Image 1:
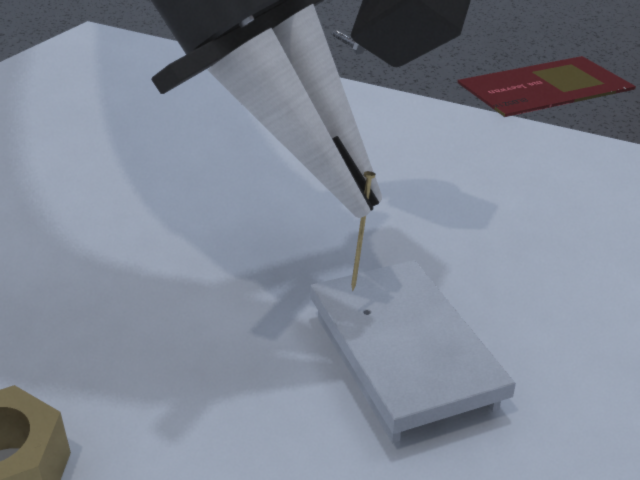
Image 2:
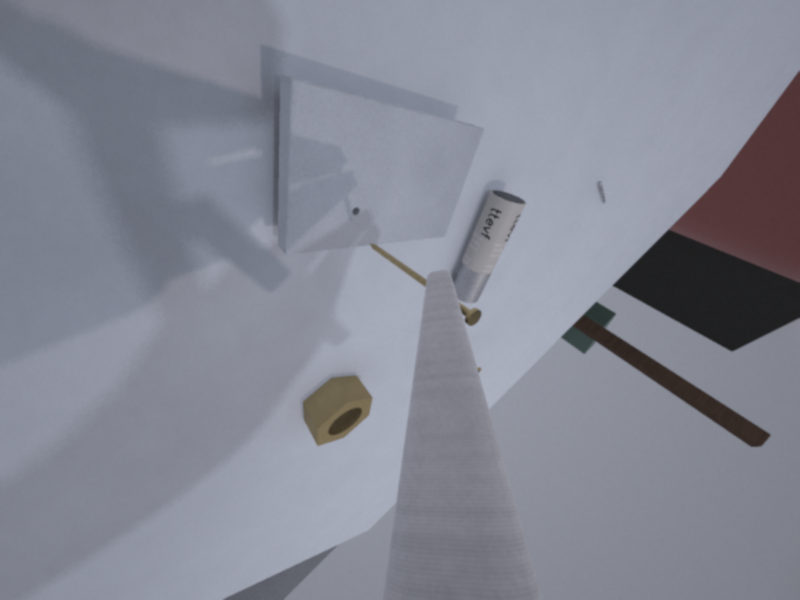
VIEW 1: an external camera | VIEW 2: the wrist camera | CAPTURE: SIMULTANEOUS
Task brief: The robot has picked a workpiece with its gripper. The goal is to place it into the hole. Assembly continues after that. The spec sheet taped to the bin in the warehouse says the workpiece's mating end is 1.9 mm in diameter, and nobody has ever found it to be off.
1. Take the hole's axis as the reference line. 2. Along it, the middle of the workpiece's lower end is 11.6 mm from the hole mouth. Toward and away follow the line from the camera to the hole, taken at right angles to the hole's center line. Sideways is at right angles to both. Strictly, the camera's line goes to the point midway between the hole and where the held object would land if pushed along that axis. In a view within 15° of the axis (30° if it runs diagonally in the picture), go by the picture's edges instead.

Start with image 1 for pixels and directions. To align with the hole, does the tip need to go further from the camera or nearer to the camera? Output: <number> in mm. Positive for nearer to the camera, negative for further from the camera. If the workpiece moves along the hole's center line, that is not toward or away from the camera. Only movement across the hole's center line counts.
-2.2
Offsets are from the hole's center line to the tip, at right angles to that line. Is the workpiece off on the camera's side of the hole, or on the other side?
the camera's side
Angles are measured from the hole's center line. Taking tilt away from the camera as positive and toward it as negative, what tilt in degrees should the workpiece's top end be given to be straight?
-9°
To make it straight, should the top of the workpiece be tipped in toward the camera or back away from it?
It should be tipped 9 degrees in toward the camera.
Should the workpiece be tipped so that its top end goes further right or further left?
left
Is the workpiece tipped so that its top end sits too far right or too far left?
right
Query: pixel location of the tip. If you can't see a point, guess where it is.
(352, 291)
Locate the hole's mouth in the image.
(366, 311)
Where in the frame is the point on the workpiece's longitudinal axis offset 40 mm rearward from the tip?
(366, 194)
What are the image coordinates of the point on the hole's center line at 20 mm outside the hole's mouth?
(369, 270)
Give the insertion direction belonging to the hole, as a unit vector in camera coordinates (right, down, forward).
[-0.01, 0.82, 0.58]
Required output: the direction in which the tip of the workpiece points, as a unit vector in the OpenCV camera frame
[-0.11, 0.89, 0.44]
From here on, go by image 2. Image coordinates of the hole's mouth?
(356, 211)
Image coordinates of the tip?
(370, 243)
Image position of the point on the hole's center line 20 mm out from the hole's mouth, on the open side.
(390, 238)
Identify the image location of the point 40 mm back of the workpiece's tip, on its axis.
(450, 301)
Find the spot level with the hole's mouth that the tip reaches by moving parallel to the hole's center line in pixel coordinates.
(352, 228)
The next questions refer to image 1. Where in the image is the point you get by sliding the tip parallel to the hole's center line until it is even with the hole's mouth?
(351, 314)
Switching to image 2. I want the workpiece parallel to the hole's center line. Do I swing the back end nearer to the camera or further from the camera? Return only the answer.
Further
